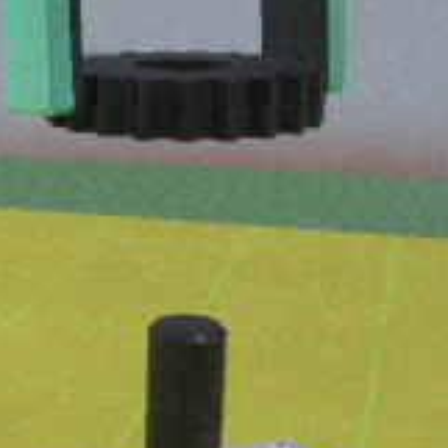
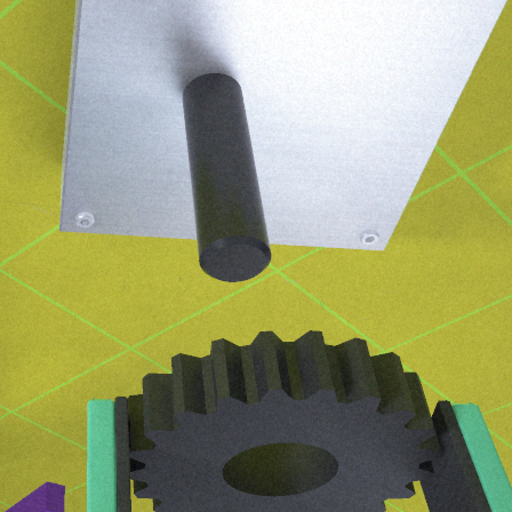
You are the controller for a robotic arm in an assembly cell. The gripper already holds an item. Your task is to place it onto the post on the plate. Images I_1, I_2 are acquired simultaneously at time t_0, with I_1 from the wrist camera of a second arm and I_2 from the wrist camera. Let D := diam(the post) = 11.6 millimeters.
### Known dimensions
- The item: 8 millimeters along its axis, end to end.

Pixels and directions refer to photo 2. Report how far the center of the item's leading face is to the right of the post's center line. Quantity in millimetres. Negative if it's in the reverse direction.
1.9

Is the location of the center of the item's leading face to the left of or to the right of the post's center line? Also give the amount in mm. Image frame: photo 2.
1.9 mm right

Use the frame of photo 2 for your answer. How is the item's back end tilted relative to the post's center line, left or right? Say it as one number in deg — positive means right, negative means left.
0

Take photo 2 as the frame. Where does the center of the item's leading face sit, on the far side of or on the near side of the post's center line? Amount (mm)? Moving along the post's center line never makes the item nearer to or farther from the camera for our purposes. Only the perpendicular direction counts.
4.3 mm to the near side

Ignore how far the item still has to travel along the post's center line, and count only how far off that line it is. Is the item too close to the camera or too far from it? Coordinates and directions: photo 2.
Too close
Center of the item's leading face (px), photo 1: (181, 119)
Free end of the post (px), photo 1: (187, 324)
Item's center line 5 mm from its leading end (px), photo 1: (183, 84)
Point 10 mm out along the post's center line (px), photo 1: (190, 258)
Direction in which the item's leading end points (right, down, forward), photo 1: [0.01, 0.96, 0.28]
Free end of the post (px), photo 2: (235, 263)
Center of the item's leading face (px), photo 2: (271, 415)
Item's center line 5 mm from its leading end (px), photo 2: (276, 450)
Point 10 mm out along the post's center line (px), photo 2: (243, 314)
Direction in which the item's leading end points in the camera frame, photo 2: [0.02, -0.70, 0.71]
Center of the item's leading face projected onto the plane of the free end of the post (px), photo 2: (245, 244)
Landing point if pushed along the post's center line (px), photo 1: (175, 314)
